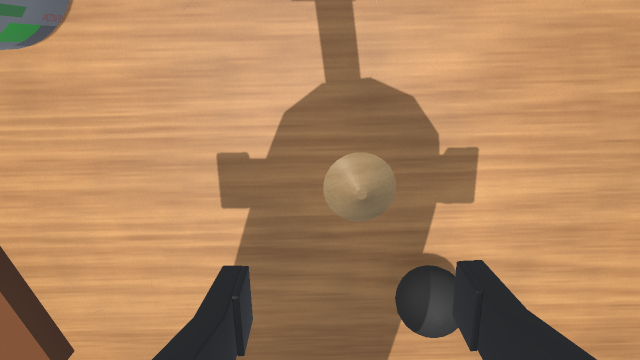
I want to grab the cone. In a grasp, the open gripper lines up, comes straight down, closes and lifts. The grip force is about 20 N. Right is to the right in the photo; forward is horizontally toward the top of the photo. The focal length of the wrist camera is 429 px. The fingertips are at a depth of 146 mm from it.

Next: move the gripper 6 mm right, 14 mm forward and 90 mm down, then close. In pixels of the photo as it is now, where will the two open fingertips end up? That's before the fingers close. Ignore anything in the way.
(286, 177) and (416, 174)

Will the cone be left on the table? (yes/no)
yes
